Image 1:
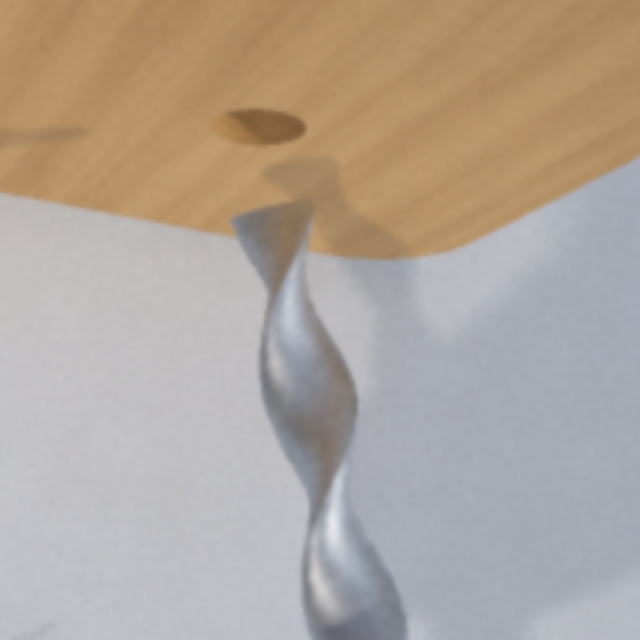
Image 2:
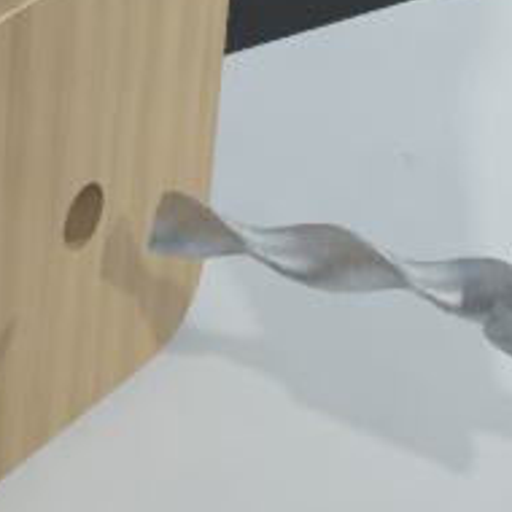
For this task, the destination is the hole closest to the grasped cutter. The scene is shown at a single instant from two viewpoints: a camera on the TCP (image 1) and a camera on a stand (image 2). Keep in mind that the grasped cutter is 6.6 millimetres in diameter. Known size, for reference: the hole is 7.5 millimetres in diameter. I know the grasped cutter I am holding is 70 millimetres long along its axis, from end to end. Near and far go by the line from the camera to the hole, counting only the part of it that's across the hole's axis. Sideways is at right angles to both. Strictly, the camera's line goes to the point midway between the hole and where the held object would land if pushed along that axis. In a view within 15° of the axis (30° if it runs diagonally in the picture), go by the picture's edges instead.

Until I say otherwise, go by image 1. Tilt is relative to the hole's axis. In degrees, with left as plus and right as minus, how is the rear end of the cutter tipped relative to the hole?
-12°
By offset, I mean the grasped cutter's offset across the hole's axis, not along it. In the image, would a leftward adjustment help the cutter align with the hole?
Yes
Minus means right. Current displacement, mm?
-1.4 mm
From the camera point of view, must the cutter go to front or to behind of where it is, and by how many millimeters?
To behind, 2.2 mm
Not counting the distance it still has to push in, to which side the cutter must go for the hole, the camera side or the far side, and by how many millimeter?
To the far side, 2.2 mm.
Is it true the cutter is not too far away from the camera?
Yes
